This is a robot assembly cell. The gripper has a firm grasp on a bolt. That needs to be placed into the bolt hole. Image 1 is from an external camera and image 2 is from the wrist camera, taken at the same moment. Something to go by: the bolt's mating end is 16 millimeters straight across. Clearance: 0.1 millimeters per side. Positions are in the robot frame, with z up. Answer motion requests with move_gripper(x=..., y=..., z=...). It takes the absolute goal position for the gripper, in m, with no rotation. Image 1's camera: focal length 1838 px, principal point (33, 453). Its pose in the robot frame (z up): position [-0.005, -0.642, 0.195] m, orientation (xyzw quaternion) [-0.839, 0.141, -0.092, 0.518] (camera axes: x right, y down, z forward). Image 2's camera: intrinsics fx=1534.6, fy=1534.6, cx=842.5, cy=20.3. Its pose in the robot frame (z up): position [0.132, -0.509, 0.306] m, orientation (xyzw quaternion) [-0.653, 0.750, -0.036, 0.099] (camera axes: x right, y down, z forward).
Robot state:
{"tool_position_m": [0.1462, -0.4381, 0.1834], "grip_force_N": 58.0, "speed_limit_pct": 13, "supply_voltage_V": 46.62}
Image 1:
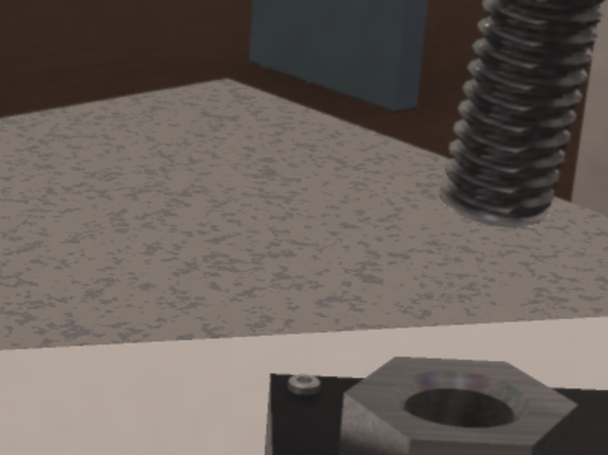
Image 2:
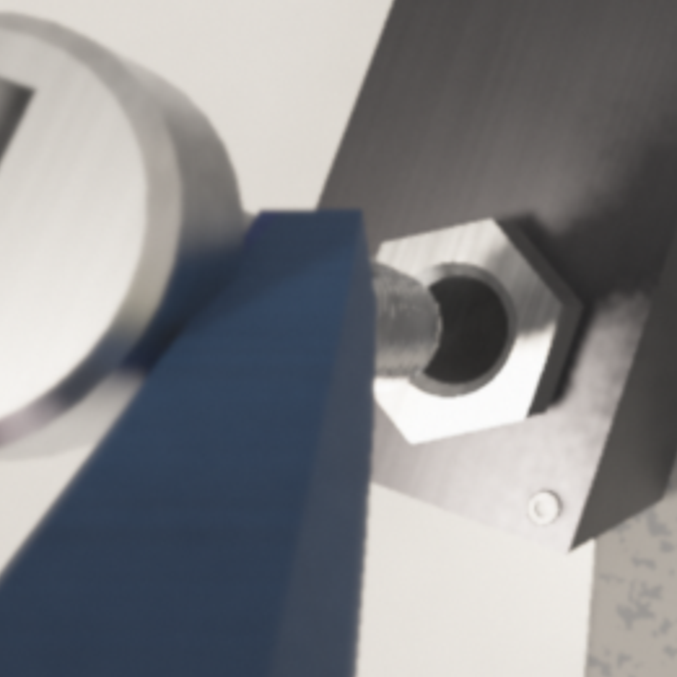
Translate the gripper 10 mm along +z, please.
move_gripper(x=0.1462, y=-0.4381, z=0.1934)
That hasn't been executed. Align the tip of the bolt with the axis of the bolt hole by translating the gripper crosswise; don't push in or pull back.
move_gripper(x=0.1460, y=-0.4363, z=0.1834)
